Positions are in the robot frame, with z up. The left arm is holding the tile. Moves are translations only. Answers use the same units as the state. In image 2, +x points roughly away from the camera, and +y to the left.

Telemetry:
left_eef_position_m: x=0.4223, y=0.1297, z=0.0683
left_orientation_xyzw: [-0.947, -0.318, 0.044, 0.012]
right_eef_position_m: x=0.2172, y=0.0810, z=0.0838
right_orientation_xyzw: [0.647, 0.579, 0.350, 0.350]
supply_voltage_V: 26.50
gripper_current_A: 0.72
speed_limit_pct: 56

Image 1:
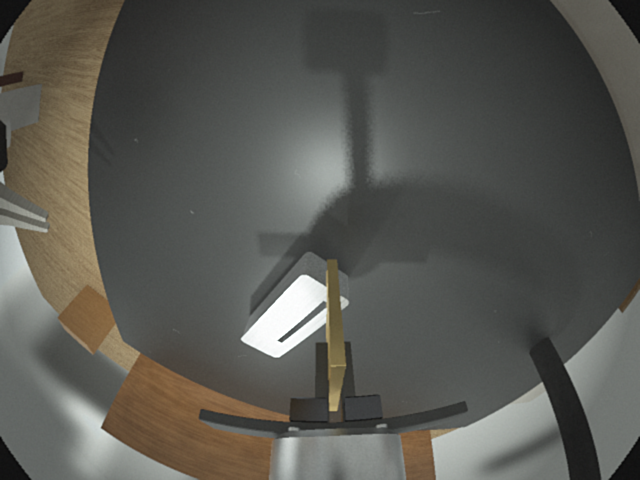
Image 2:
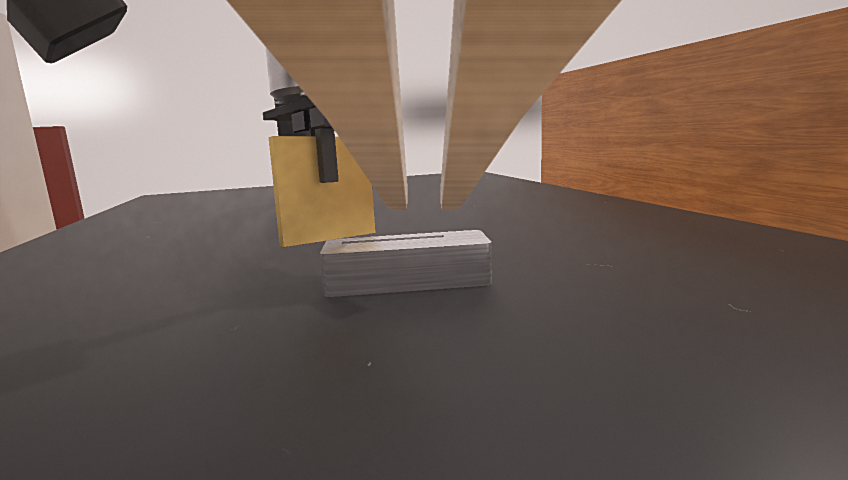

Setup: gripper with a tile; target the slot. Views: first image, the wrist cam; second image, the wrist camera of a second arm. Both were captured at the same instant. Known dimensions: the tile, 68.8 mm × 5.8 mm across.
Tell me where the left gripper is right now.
x=0.4223, y=0.1297, z=0.0683
